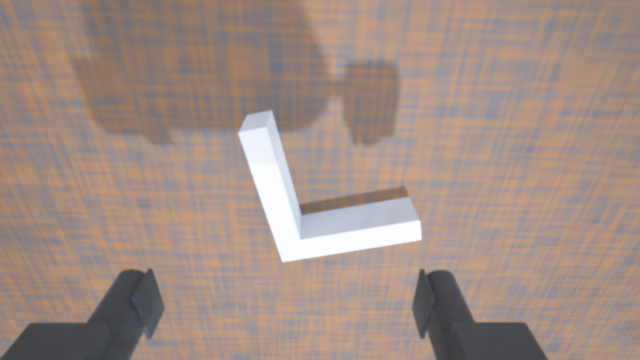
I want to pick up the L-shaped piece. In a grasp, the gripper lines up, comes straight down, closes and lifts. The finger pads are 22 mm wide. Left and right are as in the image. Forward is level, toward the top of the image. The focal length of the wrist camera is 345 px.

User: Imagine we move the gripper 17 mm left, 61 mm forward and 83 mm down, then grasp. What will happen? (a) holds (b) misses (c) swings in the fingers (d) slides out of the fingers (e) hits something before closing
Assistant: b
